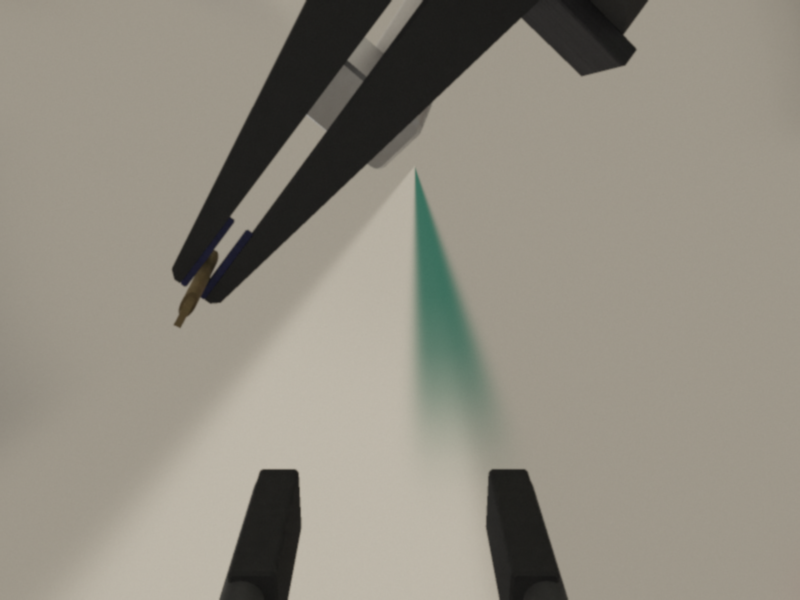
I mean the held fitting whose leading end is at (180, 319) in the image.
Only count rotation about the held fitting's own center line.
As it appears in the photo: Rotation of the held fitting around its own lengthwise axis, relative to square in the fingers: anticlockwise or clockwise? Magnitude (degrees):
anticlockwise, 9°
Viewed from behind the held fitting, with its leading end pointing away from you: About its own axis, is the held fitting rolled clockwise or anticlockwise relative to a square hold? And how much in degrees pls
clockwise, 9°
